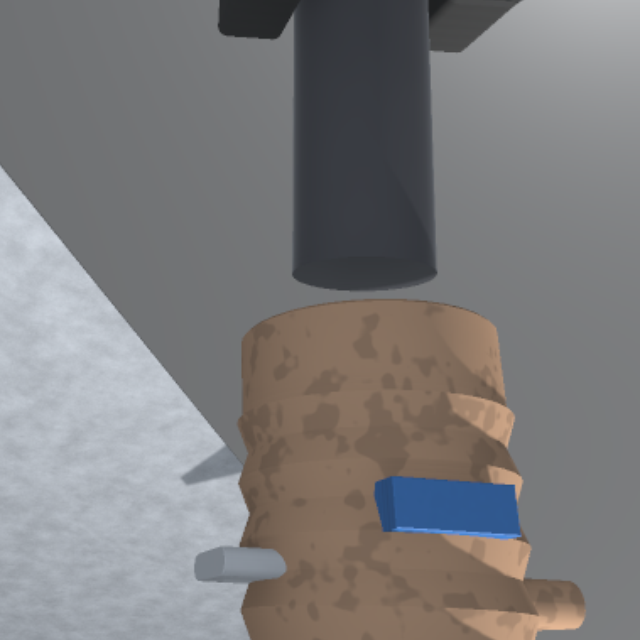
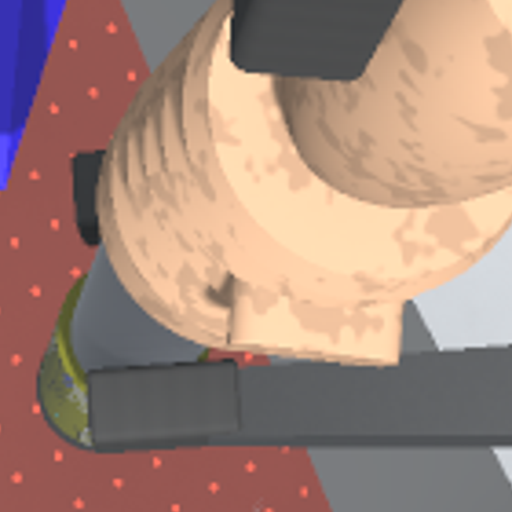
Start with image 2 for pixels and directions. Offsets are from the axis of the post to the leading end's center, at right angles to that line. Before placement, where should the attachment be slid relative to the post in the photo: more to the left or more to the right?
It should be slid more to the left.
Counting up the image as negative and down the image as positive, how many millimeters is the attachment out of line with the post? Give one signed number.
-1 mm
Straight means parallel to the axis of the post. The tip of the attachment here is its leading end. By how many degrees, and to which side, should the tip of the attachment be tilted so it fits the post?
7.6° to the right
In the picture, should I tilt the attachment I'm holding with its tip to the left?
No
